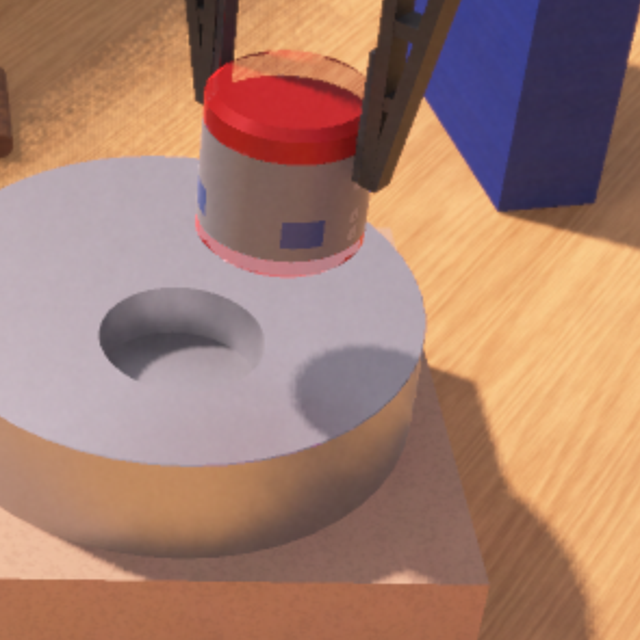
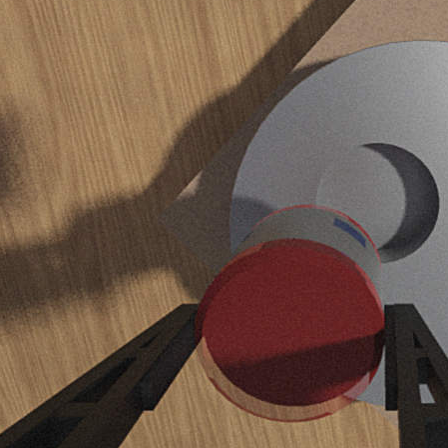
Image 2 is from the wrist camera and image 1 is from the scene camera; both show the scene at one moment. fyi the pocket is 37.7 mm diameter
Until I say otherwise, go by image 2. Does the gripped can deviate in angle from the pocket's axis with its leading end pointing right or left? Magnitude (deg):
left, 1 degree

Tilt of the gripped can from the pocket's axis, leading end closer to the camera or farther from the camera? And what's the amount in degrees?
0 degrees

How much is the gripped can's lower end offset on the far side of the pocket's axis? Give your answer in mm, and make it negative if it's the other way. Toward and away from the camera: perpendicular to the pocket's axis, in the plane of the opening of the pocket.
+13
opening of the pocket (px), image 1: [181, 337]
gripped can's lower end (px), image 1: [278, 233]
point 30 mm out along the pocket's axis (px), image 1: [190, 231]
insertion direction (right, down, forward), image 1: [0.00, 0.81, 0.58]
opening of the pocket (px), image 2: [377, 204]
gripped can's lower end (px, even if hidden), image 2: [309, 272]
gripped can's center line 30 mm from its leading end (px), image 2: [293, 327]
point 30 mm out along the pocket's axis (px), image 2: [377, 232]
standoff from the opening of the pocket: 33 mm
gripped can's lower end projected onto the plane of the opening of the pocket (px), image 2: [323, 234]
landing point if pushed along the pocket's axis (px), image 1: [264, 354]

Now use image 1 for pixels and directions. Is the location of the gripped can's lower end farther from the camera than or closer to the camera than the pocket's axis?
closer

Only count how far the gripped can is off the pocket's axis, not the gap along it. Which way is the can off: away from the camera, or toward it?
toward
